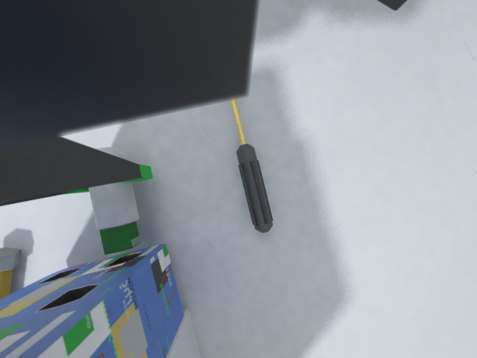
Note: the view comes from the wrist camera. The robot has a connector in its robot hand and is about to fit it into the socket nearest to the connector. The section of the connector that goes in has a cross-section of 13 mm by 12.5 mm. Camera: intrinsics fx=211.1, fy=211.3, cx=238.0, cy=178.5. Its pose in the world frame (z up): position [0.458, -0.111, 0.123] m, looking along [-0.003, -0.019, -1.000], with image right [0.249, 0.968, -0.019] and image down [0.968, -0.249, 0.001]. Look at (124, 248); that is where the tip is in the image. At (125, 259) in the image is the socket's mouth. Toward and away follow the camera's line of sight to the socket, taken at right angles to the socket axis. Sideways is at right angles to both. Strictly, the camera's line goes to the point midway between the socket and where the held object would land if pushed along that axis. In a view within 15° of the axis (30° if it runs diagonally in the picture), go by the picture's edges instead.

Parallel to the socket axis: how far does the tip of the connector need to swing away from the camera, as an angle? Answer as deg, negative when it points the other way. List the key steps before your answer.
Tip at (124, 248)
50 mm back along its center line: (104, 153)
If it were straight, that would be at (100, 154)
The difference has a component of 0.6 px toward the camera
At about 0.46 px/mm, that's 0.6 / 0.46 = 1.3 mm
Its rear end leans asin(1.3 / 50) = 1° that way, so its tip points away from the camera
Final answer: -1
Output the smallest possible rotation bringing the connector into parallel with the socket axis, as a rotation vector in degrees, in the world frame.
[0, 0, 2]
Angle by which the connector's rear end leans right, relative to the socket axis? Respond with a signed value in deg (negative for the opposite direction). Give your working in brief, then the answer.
Tip at (124, 248)
50 mm back along its center line: (104, 153)
If it were straight, that would be at (100, 154)
The difference has a component of 3.9 px right
At about 2.26 px/mm, that's 3.9 / 2.26 = 1.7 mm
Its rear end leans asin(1.7 / 50) = 2° that way, so its tip points left
Final answer: 2
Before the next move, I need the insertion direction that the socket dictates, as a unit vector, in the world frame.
[1.00, 0.00, 0.00]
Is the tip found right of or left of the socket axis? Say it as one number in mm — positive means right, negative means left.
0.7
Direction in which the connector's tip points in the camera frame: [0.21, 0.98, 0.00]
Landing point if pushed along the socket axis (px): (127, 258)
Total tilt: 2°
